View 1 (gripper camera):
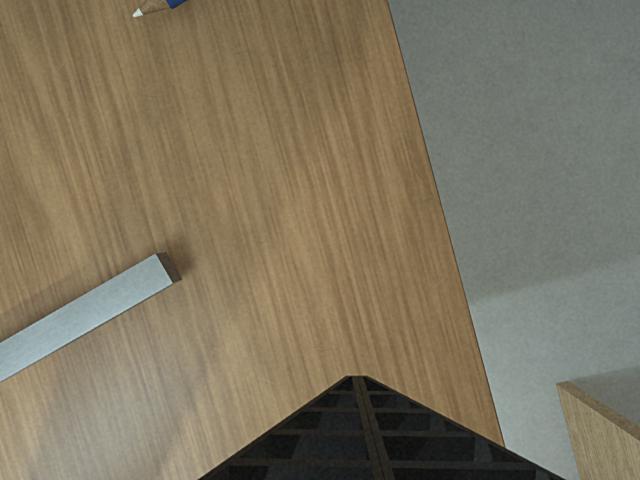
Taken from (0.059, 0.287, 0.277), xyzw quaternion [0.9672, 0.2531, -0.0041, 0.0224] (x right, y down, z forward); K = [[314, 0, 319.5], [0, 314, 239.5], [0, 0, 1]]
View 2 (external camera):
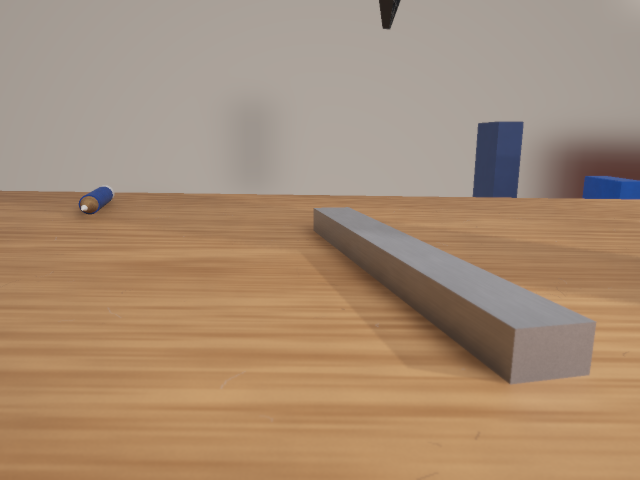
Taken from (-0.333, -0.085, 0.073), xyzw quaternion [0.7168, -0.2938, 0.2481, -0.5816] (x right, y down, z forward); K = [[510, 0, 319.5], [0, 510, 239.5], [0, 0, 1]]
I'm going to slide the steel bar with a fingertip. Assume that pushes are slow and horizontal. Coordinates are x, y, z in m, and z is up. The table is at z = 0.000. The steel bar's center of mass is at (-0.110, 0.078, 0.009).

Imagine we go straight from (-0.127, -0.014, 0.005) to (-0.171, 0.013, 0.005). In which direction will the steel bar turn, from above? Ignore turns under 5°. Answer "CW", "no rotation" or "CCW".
CW
